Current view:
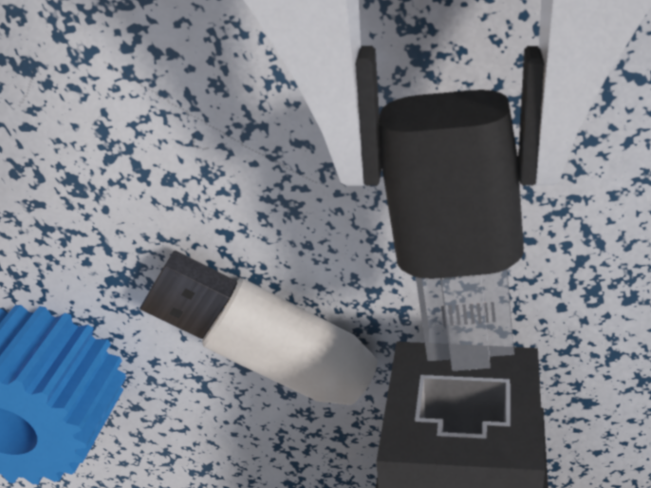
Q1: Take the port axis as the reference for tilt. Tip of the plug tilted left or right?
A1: Right
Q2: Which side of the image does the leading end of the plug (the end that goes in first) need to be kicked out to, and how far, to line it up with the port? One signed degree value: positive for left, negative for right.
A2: 5.9°
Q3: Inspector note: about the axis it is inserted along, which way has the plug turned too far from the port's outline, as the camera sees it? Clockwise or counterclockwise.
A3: counterclockwise
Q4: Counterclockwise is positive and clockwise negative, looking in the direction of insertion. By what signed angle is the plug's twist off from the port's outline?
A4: +3.5°
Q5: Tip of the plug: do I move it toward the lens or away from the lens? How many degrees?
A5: Away from the lens, 4.5°
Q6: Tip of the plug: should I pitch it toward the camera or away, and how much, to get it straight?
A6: Away, 4.5°
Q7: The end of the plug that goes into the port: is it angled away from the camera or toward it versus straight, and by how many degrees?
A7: Toward the camera, 4.5°
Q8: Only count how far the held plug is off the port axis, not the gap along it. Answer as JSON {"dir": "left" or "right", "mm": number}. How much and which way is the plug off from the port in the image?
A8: {"dir": "right", "mm": 1}
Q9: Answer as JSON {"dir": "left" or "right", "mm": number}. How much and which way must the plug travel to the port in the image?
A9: {"dir": "left", "mm": 1}
